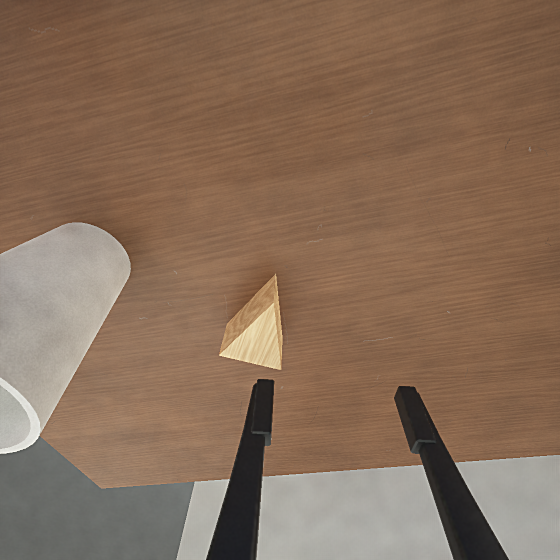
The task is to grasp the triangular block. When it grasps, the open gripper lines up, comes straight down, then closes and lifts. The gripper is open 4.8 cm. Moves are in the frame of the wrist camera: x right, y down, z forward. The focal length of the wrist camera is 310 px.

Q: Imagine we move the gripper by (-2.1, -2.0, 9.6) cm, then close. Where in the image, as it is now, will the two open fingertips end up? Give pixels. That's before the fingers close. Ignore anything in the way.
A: (247, 310) and (314, 313)

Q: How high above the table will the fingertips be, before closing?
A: 0.1 cm

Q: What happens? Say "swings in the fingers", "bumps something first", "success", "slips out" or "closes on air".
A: bumps something first

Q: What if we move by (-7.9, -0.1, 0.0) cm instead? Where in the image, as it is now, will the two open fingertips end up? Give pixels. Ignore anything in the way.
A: (74, 381) and (195, 387)

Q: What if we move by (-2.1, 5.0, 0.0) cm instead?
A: (220, 511) and (342, 517)

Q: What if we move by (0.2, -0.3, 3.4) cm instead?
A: (279, 357) and (374, 361)

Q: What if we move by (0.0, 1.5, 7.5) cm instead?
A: (276, 368) and (351, 372)
